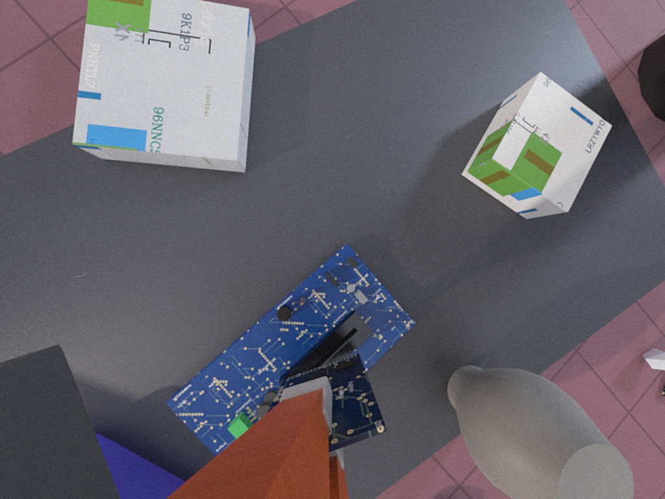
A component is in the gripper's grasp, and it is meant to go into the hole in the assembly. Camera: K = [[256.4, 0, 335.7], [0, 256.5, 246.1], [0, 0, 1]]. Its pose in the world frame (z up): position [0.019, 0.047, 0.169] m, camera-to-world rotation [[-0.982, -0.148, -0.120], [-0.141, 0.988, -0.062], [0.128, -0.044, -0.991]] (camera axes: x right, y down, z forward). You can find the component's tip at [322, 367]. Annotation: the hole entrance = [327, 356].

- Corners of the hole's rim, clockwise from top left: [295, 383], [354, 328], [357, 331], [298, 386]
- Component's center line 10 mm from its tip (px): [321, 374]
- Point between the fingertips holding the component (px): [312, 406]
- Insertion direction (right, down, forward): [-0.13, 0.04, 0.99]
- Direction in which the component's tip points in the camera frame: [-0.01, 0.13, 0.99]
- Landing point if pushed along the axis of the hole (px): [321, 365]
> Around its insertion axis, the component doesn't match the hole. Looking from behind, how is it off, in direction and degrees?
Clockwise by 23°
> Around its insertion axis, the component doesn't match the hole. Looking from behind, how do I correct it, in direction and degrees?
Counter-clockwise by 23°
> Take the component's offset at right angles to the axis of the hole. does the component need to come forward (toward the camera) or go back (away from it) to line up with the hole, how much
forward, 3.4 mm
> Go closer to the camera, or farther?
Closer.
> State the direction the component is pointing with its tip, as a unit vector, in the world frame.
[-0.12, 0.07, -0.99]
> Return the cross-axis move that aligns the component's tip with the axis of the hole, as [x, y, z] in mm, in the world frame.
[-2.4, -4.5, 0.0]
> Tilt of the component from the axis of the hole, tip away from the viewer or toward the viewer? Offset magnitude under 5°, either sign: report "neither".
Away
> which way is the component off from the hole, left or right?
left
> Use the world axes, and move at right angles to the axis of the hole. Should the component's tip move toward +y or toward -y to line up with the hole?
-y
